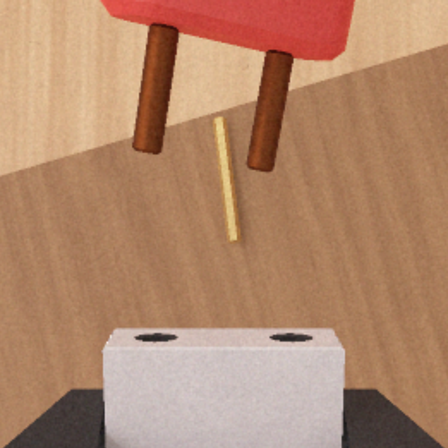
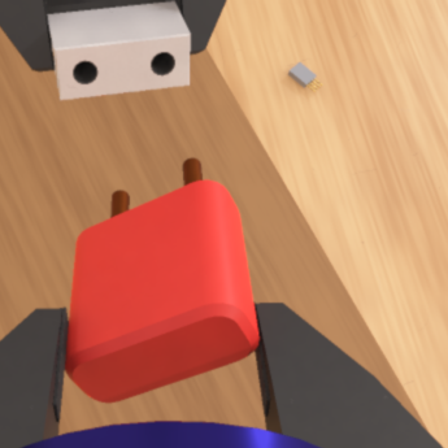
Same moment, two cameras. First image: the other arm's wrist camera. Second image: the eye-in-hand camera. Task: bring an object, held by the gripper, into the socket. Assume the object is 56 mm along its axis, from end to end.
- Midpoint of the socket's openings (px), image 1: (223,337)
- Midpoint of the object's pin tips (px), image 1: (204,161)
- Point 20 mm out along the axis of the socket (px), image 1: (223,191)
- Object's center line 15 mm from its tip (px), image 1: (221,57)
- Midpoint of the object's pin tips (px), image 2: (155,180)
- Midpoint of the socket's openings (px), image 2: (124,68)
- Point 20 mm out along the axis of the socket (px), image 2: (138,111)
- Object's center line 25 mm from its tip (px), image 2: (157,249)
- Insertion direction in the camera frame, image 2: [-0.18, -0.71, 0.68]
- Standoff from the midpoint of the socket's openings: 23.5 mm
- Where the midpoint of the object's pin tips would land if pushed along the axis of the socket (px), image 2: (138,127)
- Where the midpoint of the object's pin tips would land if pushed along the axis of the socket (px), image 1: (205,316)
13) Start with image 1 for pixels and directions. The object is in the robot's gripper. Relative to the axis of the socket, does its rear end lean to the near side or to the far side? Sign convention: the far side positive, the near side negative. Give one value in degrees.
-1
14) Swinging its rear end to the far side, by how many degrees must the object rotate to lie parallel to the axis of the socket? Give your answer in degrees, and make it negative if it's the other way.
+1
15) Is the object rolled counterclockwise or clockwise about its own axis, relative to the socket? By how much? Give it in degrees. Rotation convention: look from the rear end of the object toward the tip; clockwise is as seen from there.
26 deg counterclockwise
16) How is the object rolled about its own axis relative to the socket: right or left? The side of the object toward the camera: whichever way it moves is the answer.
Right
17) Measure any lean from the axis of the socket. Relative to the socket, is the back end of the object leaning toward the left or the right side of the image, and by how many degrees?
Toward the right side, 10 degrees
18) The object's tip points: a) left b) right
a
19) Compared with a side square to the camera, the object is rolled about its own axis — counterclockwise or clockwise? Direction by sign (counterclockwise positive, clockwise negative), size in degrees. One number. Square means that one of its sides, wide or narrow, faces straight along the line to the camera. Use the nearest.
+26
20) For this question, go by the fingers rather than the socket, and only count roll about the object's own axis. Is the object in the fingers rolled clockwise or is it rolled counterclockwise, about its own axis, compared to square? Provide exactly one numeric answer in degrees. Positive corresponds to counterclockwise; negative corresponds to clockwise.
+26
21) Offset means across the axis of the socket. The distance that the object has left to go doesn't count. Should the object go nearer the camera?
Yes
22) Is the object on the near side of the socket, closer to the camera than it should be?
No
